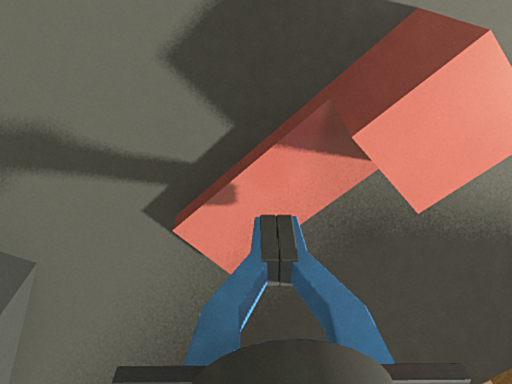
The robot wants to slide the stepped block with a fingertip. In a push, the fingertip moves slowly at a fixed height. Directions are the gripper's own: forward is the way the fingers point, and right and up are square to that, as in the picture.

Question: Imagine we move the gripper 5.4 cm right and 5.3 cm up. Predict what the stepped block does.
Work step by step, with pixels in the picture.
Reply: The push goes from [275, 226] to [406, 124].
In the picture, it goes mostly right.
The center of mass is at [356, 142]. Projected to the push's height, it's at [365, 157].
The push's line passes through the center of mass.
Pushing right, through the center of mass, slides it with almost no turn.
Answer: It slides along with almost no turn.

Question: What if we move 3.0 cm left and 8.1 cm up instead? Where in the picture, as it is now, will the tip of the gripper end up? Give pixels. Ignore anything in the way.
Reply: [201, 56]

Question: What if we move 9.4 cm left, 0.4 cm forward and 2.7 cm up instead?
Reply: [74, 176]

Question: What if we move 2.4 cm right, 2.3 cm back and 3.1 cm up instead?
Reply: [340, 199]

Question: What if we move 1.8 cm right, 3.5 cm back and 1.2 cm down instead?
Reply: [320, 297]

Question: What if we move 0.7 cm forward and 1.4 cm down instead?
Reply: [274, 239]

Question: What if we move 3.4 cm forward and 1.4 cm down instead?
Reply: [272, 209]

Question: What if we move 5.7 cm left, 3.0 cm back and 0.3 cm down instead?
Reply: [146, 275]
